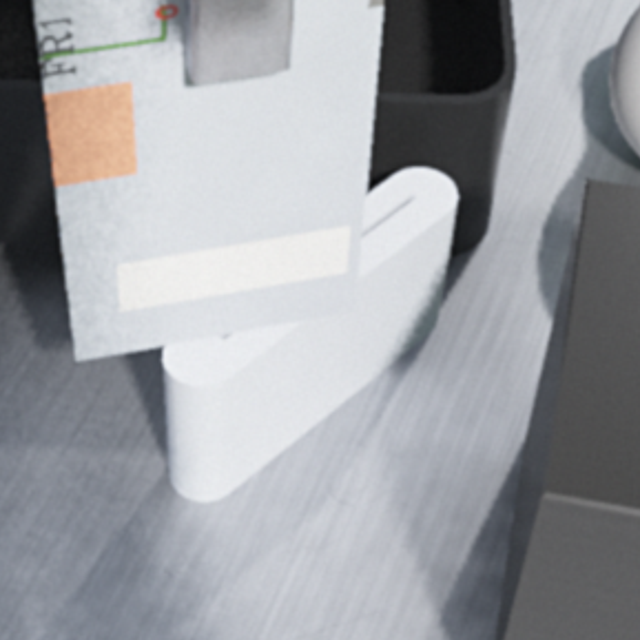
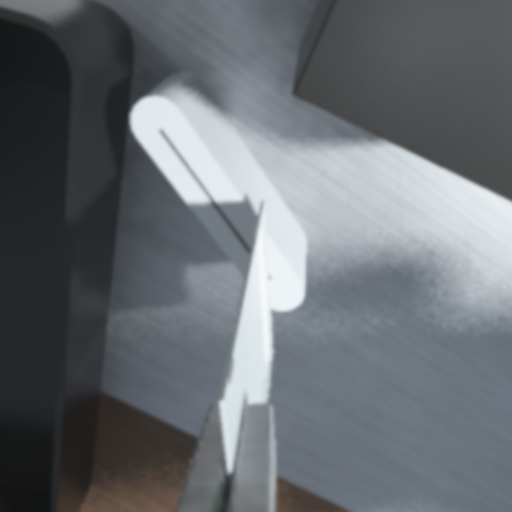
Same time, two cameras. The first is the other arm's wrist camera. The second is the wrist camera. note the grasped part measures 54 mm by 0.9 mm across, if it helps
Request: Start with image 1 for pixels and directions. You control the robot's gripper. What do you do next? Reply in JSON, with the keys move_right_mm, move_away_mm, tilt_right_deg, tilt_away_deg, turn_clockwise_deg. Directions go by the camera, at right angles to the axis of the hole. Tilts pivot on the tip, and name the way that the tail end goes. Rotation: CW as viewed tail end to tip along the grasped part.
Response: {"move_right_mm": 19.7, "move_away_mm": 18.8, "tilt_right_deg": 0, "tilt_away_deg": 0, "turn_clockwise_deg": -31}
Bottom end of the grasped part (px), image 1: (217, 334)
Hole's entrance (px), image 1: (321, 264)
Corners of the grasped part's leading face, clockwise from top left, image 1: (83, 356), (347, 310), (348, 313), (83, 360)
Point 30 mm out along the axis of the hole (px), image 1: (328, 153)
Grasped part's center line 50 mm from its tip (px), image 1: (215, 141)
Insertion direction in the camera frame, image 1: [-0.02, 0.61, 0.79]
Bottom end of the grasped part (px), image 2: (267, 281)
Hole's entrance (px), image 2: (219, 210)
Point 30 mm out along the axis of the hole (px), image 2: (201, 256)
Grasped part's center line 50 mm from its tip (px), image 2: (252, 385)
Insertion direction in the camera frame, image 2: [0.01, -0.51, 0.86]
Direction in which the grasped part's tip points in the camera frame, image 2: [0.01, -0.51, 0.86]
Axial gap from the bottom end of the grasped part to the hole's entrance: 0.0 cm
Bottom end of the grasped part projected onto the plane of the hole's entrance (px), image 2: (267, 281)
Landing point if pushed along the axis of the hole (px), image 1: (217, 335)
